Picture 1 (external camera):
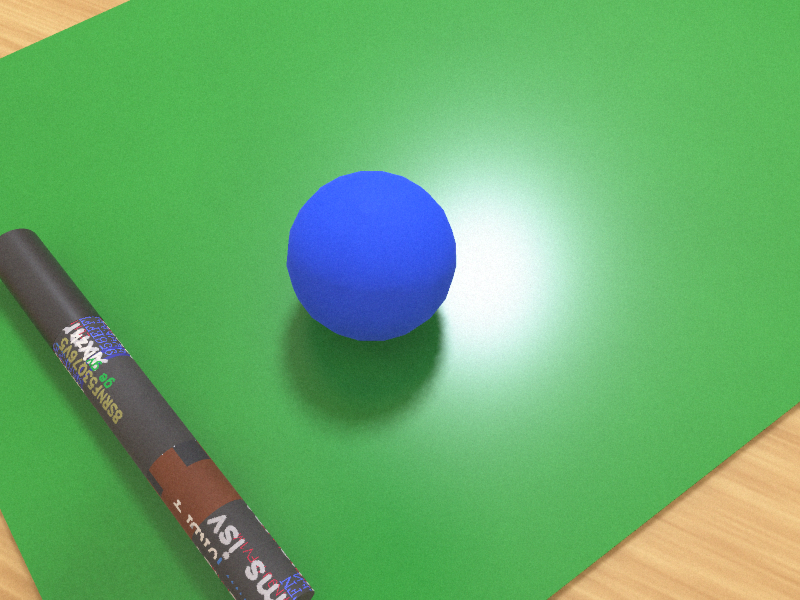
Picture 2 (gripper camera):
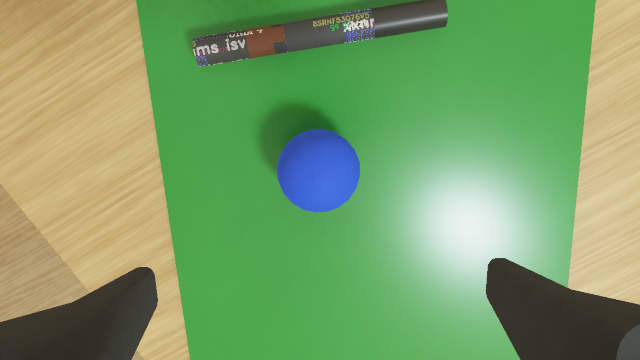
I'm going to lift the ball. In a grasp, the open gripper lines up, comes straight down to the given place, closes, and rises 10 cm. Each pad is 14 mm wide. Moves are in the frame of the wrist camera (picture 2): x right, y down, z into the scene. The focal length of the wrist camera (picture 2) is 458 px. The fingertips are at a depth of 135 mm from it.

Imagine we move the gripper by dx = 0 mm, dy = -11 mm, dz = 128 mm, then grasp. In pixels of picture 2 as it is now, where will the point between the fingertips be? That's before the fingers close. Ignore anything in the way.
(320, 213)

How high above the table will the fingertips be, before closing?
30 mm

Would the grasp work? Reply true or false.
false
